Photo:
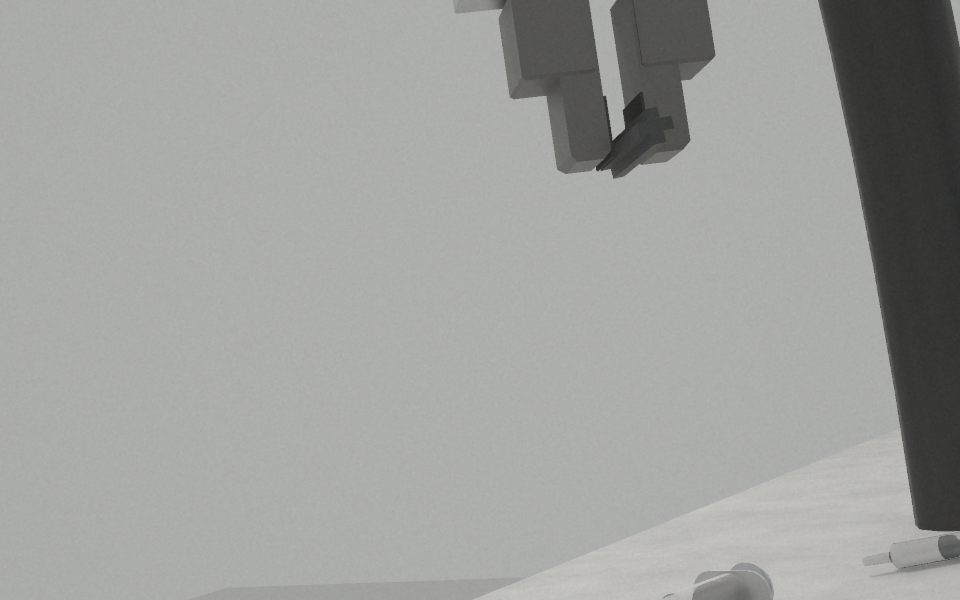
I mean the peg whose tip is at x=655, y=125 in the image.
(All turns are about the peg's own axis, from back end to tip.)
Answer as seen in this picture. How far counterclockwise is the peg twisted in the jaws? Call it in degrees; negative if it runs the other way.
6

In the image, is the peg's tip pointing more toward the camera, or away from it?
toward

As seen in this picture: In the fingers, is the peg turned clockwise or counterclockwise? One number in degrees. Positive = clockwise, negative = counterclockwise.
-6

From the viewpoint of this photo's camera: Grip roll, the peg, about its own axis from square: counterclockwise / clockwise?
counterclockwise

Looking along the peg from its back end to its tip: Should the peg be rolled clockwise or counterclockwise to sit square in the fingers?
counterclockwise
